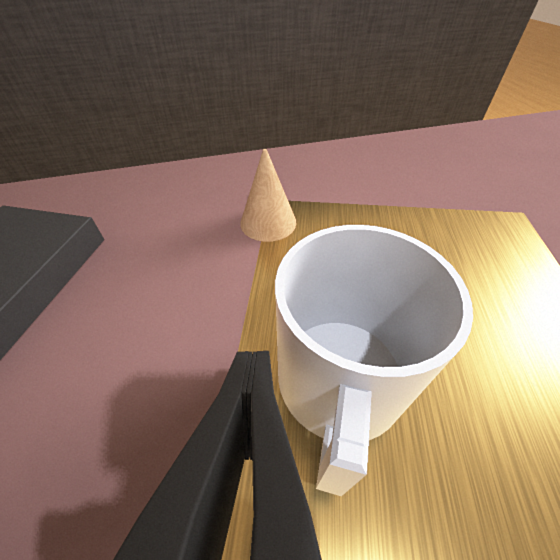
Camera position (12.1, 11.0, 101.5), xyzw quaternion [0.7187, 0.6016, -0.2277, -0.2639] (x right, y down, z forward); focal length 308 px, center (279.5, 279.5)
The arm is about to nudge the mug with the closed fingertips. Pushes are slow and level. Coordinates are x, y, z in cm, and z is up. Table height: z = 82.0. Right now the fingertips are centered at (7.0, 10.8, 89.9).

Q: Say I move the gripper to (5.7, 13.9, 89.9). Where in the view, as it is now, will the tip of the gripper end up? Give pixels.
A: (323, 337)

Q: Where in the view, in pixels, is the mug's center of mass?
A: (349, 354)

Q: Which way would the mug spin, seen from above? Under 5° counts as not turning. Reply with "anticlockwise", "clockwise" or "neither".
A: neither

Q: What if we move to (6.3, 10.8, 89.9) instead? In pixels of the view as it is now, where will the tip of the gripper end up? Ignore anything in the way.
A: (252, 361)

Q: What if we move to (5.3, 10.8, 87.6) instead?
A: (253, 364)

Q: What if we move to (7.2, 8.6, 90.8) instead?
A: (193, 383)

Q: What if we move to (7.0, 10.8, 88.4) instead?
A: (257, 392)
